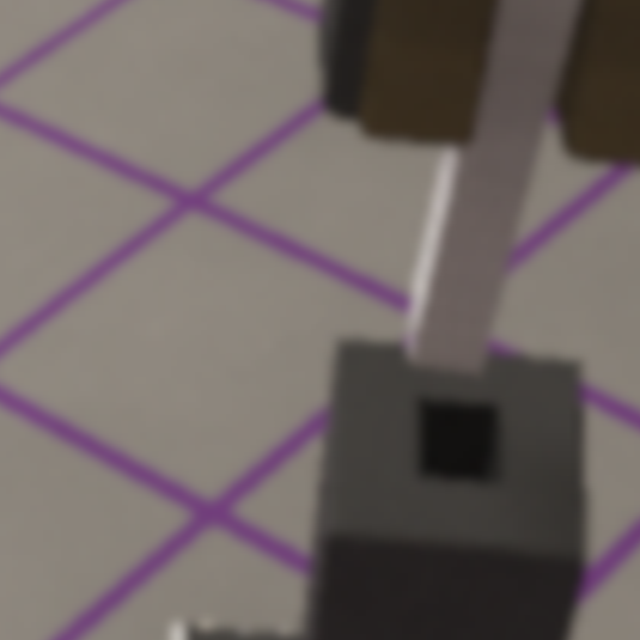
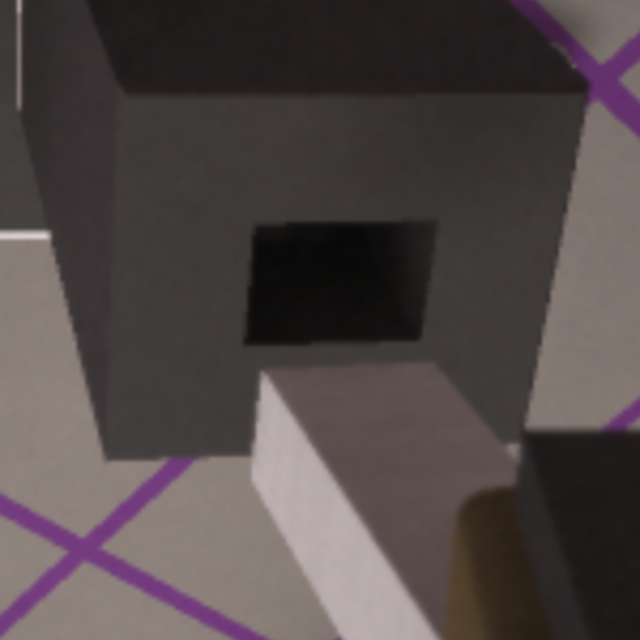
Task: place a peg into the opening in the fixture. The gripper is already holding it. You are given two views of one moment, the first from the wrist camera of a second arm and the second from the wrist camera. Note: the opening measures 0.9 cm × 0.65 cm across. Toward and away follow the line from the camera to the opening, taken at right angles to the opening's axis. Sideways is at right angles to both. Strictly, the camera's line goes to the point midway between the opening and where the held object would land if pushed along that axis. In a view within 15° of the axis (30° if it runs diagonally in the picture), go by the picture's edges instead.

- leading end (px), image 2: (341,420)
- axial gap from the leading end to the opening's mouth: 9.3 mm
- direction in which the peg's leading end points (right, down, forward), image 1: [-0.19, 0.52, 0.83]
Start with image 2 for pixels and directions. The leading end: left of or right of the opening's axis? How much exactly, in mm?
left, 2.7 mm
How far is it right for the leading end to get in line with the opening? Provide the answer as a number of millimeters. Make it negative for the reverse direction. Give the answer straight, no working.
2.7
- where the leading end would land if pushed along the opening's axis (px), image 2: (296,323)
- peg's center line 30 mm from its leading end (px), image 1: (522,25)
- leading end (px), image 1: (447,330)
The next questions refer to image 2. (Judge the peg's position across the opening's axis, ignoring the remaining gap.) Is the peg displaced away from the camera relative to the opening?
Yes
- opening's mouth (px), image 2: (339,284)
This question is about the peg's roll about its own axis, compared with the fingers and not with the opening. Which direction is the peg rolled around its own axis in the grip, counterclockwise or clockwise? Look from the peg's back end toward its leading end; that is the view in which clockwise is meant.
clockwise
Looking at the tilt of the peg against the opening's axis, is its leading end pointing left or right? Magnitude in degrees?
left, 6°
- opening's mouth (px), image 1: (459,440)
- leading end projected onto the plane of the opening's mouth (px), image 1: (432,420)
